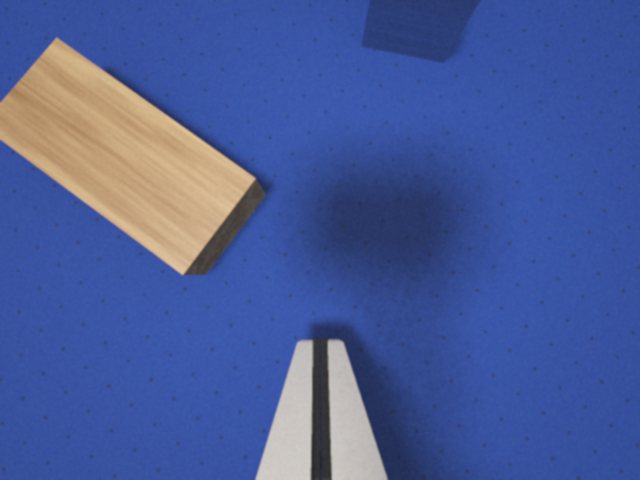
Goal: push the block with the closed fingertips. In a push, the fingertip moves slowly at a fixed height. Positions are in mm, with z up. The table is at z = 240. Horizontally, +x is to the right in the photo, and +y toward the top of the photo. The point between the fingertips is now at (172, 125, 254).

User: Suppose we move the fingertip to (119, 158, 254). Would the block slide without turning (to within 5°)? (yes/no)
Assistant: no

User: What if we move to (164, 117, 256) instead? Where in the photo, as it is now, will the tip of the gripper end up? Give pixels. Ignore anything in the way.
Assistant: (292, 376)

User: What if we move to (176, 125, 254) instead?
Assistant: (333, 348)

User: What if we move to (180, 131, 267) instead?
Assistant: (351, 332)

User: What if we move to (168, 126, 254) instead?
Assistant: (308, 344)
